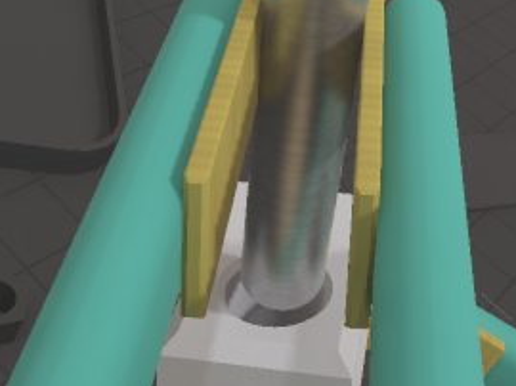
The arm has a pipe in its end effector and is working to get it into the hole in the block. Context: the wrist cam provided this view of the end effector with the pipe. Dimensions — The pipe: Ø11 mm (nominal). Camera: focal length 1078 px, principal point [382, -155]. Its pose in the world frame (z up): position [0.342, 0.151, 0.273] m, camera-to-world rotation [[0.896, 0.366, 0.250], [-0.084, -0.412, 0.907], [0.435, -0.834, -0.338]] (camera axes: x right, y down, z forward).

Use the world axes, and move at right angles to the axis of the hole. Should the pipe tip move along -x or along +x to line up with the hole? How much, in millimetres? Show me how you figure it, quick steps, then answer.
Move right ≈ -0.9 mm, along [0.93, -0.04, 0.37]
Move to the far side ≈ 2.9 mm, along [0.08, 0.99, -0.12]
x: -0.9 × 0.93 + 2.9 × 0.08 = -0.6 mm
Answer: -x, 0.6 mm
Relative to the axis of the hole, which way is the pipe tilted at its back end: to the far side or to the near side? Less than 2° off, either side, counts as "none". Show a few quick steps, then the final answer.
If it were straight, the pipe would be seen about 52° from end-on
It's seen about 33° from end-on
Its back end leans 52 - 33 = 19° to the near side, so its tip points to the far side
Answer: Near side
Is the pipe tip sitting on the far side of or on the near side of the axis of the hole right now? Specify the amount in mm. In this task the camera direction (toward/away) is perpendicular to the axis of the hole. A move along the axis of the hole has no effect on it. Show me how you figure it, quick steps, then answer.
Tip at [282, 271], hole at [275, 286]
Gap along the axis ≈ 4.6 mm
Pushed straight in, it lands at [281, 301]
Its miss has a component of 14.6 px to the near side
Scale that way ≈ 5.06 px/mm
Offset = 14.6 / 5.06 = 2.9 mm
Answer: Near side, 2.9 mm
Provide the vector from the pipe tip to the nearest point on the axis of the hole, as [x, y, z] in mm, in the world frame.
[-0.6, 2.9, -0.7]
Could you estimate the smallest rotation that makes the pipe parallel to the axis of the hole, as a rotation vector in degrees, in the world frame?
[-18, -2, -7]
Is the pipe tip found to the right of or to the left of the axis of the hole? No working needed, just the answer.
Right
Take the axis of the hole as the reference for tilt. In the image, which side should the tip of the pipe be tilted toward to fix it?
Right
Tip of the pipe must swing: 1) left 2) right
2
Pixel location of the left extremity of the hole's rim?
[224, 285]
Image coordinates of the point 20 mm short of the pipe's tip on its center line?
[294, 174]
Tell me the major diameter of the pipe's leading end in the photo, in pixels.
84 px
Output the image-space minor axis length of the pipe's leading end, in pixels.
75 px
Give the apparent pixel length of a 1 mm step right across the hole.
7.4
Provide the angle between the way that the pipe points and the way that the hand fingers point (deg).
71°
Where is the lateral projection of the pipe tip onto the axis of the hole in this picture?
[276, 257]
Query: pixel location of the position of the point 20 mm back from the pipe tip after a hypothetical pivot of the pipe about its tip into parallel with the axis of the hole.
[289, 136]
